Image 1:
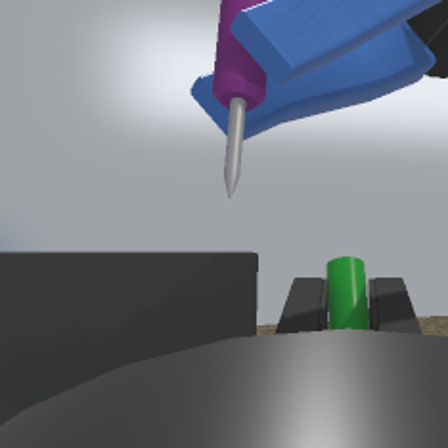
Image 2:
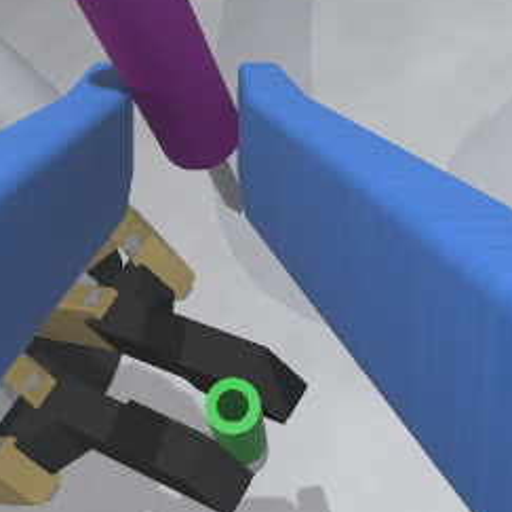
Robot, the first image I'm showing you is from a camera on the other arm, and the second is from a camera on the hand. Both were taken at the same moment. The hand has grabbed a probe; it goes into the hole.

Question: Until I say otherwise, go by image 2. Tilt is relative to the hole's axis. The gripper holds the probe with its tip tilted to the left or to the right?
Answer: The tip is tilted to the right.

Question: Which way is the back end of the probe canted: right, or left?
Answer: It's canted left.

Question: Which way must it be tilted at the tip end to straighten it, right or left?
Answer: left

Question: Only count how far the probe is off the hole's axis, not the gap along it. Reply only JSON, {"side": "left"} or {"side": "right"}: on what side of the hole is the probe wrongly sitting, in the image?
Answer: {"side": "right"}

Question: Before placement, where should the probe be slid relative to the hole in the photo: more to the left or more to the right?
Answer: It should be slid more to the left.

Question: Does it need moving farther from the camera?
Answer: No.
